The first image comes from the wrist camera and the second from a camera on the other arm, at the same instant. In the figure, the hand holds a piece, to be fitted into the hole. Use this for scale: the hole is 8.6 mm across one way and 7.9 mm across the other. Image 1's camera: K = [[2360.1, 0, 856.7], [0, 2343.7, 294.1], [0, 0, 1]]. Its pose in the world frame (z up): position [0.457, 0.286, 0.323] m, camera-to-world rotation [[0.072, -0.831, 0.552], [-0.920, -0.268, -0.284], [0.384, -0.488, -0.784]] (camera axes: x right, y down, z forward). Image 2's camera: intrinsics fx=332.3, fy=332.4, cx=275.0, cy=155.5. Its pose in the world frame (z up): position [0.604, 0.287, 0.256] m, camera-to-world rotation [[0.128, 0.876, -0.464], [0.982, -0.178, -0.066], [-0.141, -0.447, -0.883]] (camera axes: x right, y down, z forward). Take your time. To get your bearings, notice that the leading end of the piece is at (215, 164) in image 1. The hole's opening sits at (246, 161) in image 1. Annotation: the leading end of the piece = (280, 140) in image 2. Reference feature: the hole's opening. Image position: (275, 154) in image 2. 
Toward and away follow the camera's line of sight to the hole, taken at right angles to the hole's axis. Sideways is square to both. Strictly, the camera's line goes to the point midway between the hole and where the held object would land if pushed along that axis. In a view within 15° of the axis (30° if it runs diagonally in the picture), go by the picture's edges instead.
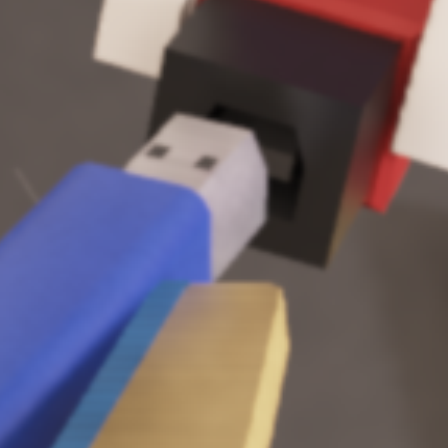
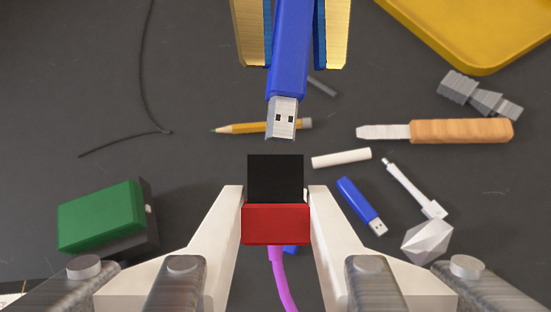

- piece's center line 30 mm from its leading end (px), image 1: (16, 385)
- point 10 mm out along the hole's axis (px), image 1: (206, 219)
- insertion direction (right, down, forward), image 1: [0.06, -0.47, 0.88]
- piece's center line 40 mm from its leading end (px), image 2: (293, 7)
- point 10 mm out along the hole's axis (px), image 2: (275, 119)
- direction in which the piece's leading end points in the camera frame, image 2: [-0.10, 0.99, -0.10]
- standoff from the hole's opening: 4.0 mm
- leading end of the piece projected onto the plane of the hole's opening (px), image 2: (280, 154)
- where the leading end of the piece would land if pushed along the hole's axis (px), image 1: (231, 141)

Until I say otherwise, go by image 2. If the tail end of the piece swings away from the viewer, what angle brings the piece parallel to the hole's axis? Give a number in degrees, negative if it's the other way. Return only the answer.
-5

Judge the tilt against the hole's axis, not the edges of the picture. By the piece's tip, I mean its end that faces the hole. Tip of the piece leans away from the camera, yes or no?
No

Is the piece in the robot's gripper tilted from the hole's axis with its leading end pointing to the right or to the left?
left

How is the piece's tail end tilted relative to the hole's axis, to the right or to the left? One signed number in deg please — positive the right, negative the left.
6

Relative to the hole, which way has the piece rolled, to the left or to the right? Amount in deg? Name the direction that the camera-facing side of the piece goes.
right, 8 degrees

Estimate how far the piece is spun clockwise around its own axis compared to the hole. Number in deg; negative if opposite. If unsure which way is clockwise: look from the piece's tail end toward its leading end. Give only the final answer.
-8

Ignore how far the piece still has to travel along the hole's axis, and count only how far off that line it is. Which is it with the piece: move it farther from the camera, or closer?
Move it farther from the camera, 1.2 mm.

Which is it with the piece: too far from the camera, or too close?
Too close to the camera, 1.2 mm.
